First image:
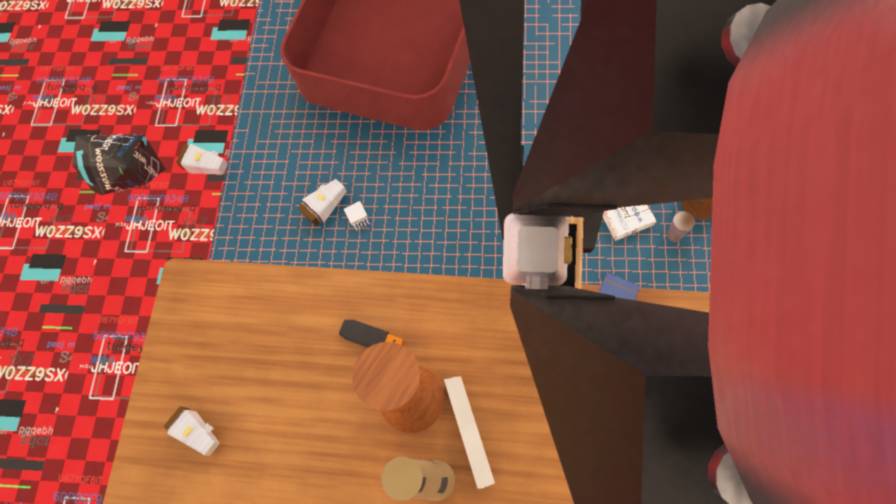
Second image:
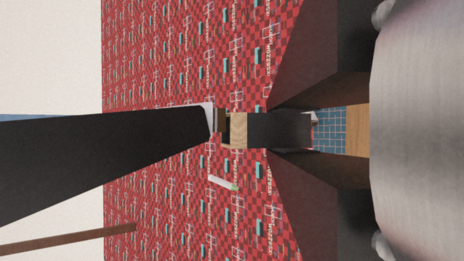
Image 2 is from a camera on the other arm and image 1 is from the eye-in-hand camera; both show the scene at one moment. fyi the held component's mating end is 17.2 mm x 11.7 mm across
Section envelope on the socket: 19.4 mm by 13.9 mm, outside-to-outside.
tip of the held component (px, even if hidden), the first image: (534, 249)
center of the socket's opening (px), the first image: (551, 256)
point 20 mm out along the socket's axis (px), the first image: (555, 257)
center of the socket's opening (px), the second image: (225, 130)
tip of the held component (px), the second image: (222, 120)
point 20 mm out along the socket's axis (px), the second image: (186, 130)
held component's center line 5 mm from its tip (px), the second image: (212, 120)
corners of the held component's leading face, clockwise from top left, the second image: (218, 110), (226, 108), (225, 131), (218, 131)
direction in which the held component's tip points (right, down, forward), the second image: [0.97, 0.01, 0.25]
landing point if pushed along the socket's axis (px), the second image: (226, 120)
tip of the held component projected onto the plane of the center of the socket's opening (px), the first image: (534, 249)
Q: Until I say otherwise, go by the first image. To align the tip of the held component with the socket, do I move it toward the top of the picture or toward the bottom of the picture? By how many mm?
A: down, 2.1 mm
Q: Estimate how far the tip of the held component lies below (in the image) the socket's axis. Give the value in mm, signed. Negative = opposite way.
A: -2.1
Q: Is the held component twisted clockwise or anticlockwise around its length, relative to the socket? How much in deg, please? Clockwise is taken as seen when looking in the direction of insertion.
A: 0°
